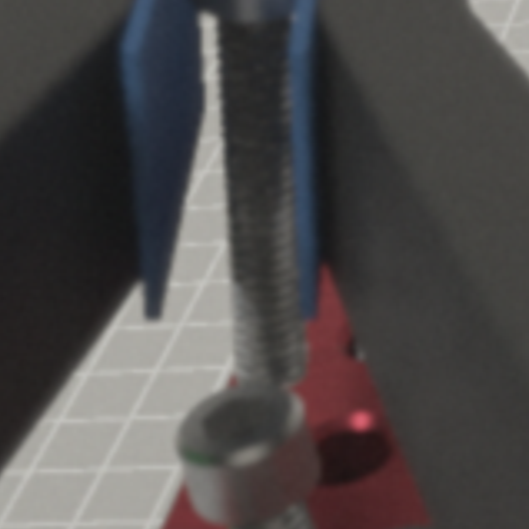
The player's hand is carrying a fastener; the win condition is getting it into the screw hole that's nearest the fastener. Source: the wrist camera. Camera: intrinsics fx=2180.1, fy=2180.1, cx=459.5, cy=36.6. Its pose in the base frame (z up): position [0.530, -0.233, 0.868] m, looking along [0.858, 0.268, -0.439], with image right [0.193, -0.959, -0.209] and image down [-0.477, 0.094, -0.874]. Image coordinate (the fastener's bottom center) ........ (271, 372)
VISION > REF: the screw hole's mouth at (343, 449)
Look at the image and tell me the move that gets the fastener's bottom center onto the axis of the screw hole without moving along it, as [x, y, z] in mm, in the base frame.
[-2.3, -4.5, 0.0]
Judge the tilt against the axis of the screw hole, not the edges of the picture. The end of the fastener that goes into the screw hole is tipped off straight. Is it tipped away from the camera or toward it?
away
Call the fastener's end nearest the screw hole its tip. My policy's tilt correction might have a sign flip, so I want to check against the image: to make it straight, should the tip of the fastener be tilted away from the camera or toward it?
The tip should be tilted toward the camera.
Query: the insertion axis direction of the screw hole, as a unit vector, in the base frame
[0.00, 0.00, -1.00]
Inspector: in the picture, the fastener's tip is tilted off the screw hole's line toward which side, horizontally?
Left
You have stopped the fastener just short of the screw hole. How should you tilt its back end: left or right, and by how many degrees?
Left, 12°
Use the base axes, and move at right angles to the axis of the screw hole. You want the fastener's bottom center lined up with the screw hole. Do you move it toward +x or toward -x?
-x
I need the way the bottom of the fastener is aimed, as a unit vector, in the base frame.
[-0.03, 0.21, -0.98]
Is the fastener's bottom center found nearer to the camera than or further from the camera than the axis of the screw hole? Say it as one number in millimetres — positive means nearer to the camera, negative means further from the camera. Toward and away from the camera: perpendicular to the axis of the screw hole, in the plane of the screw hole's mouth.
-4
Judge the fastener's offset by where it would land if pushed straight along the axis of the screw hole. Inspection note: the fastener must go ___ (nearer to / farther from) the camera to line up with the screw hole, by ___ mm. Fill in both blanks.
Nearer to, 4 mm
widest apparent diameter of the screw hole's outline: 97 px
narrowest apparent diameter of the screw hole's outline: 56 px
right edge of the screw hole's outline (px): (389, 435)
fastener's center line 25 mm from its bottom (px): (254, 38)
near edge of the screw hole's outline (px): (352, 477)
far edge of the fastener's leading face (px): (265, 352)
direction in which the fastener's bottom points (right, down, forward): [0.00, 0.89, 0.46]
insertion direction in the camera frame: [0.21, 0.87, 0.44]
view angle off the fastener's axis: 54°
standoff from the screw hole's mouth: 5 mm
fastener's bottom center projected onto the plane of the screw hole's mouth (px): (288, 431)
